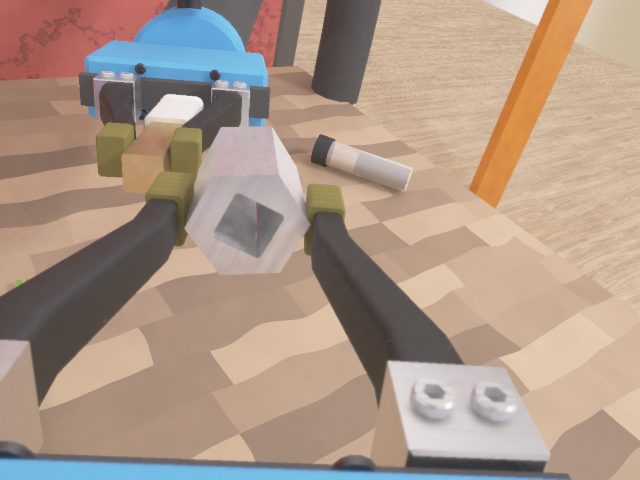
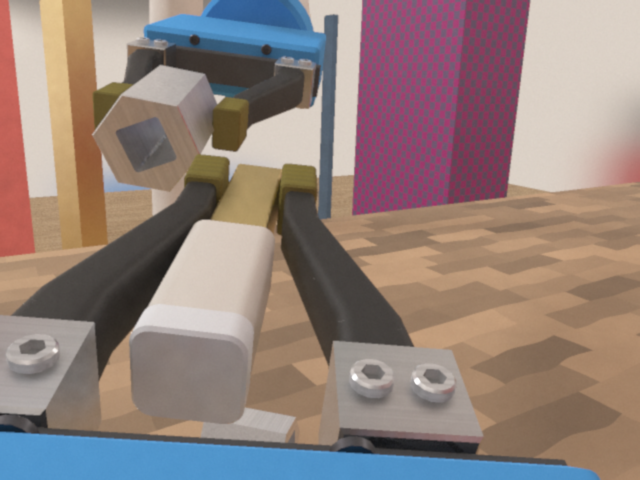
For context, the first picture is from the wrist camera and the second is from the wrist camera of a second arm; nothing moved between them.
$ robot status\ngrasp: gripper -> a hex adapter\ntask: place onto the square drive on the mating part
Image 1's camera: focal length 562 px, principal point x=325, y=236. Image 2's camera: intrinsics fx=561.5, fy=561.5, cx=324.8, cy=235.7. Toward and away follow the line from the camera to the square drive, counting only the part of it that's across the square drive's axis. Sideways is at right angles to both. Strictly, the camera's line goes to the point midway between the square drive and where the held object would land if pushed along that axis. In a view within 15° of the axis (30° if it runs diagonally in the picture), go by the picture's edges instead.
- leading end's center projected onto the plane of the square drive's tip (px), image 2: x=141, y=150
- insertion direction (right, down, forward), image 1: [-0.07, -0.43, 0.90]
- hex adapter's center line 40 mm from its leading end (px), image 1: x=248, y=220
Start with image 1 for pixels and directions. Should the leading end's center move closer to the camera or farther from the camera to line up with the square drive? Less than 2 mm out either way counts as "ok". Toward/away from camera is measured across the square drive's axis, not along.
farther
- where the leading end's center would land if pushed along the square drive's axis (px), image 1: x=249, y=163
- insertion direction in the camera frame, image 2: [-0.03, 0.45, -0.89]
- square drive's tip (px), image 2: x=259, y=187
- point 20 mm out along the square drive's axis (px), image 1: x=127, y=198
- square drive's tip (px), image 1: x=143, y=174
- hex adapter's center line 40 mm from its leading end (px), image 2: x=177, y=109
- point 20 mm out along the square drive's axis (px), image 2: x=267, y=163
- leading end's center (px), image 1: x=248, y=167
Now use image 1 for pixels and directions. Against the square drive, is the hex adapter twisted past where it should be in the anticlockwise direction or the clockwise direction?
clockwise
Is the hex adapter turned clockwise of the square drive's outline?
Yes.
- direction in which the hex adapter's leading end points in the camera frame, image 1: [-0.12, -0.43, 0.89]
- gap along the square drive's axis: 4.7 mm
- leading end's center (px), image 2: x=146, y=145
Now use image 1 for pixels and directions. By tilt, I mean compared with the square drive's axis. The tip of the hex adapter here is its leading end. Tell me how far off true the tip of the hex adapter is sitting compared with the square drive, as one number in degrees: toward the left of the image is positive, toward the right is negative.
3°
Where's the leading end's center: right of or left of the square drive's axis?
right
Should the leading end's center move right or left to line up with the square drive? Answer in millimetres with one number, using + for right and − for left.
-28.3
